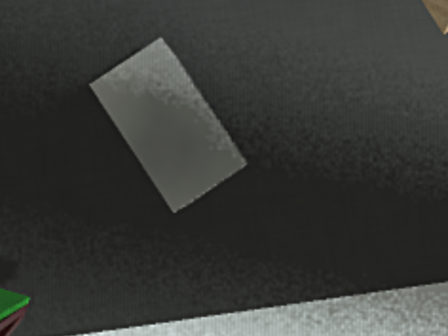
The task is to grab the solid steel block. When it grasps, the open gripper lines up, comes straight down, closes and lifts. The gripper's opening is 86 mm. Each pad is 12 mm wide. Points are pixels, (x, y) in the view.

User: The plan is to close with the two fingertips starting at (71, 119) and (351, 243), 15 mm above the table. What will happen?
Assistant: It slips out as the fingers close.
